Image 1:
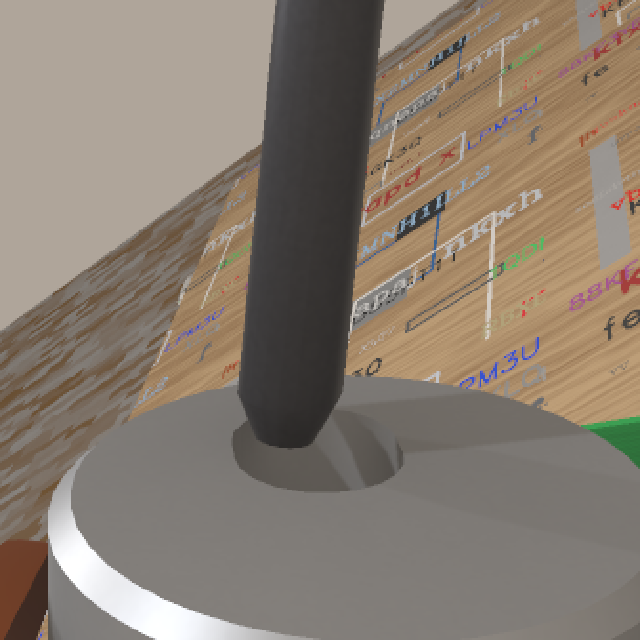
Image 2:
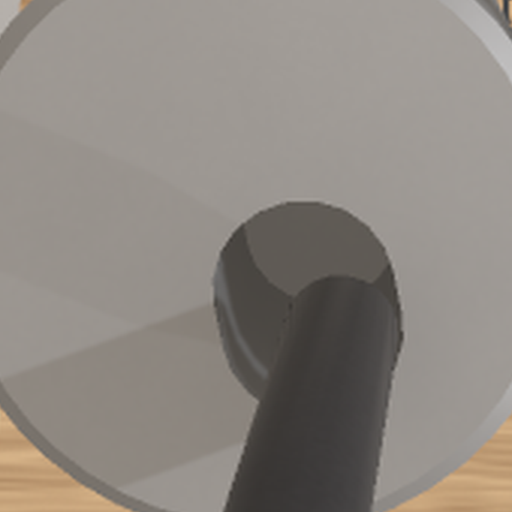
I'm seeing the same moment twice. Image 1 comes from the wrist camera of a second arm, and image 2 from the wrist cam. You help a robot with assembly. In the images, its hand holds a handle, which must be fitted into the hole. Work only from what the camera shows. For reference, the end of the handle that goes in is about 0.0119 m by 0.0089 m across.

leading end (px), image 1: (286, 433)
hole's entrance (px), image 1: (317, 447)
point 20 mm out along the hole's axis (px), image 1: (324, 226)
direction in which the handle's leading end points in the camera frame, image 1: [-0.10, 0.99, 0.10]
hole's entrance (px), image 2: (307, 309)
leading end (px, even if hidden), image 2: (343, 331)
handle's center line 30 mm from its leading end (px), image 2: (307, 483)
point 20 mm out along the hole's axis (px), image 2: (299, 386)
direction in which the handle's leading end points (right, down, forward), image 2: [0.11, -0.13, 0.98]
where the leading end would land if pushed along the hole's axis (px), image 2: (343, 330)
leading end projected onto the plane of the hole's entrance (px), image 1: (286, 437)

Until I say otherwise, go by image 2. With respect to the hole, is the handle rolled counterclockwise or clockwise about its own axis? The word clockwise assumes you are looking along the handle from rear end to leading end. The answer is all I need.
clockwise

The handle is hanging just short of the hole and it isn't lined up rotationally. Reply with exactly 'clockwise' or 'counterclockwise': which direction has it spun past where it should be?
clockwise

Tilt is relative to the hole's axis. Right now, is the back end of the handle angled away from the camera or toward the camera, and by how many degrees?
Away from the camera, 3 degrees

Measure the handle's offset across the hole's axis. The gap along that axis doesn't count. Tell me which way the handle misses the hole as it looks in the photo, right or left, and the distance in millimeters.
Right, 3.0 millimeters

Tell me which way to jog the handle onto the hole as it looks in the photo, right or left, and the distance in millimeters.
Left, 3.0 millimeters

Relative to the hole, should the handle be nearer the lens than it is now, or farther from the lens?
Nearer

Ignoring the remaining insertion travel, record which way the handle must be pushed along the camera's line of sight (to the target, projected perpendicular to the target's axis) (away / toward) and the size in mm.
Toward, 1.4 mm
